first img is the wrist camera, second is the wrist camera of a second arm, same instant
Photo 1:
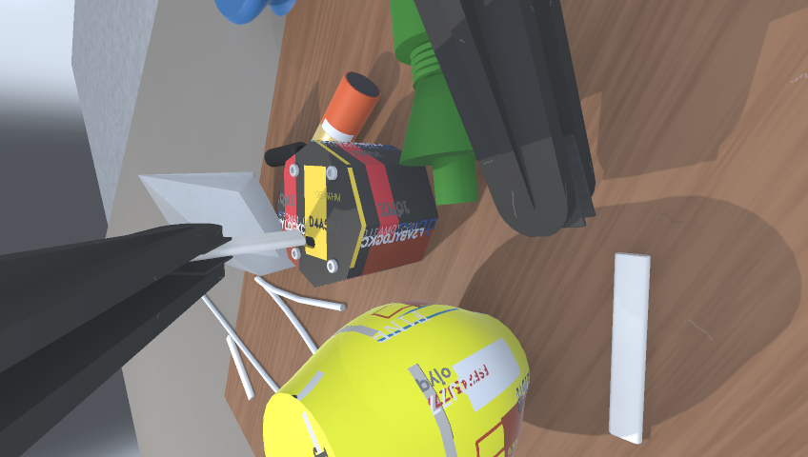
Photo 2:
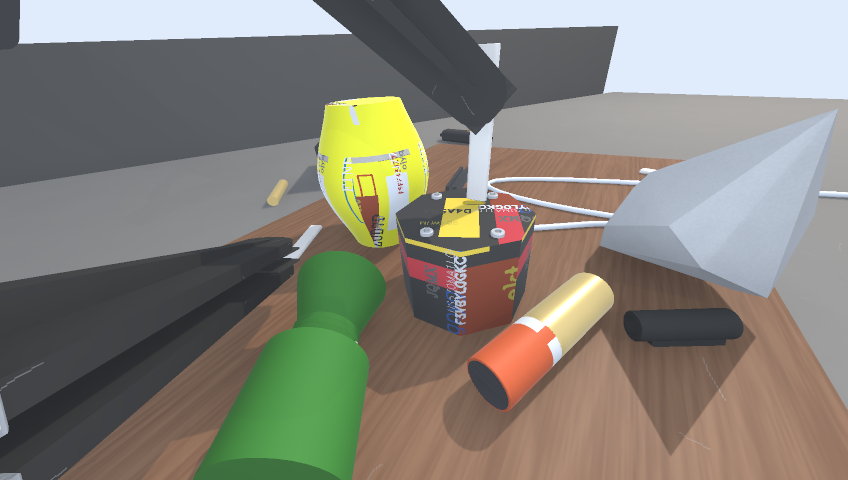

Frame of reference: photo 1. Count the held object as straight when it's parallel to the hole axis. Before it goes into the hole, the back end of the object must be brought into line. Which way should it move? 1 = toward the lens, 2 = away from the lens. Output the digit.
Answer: 1

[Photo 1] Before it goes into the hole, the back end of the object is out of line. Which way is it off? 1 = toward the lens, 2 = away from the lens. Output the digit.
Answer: 2

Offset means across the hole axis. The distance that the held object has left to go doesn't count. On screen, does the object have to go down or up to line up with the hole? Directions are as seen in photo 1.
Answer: Down

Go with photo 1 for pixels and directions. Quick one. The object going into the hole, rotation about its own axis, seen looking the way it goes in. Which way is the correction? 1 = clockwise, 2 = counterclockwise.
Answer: 2

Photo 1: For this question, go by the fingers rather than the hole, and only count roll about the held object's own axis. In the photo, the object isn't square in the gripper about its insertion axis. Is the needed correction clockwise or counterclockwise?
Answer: Counterclockwise

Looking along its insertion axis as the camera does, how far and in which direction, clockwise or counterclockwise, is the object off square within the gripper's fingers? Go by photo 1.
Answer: It's 22° clockwise off square in the fingers.
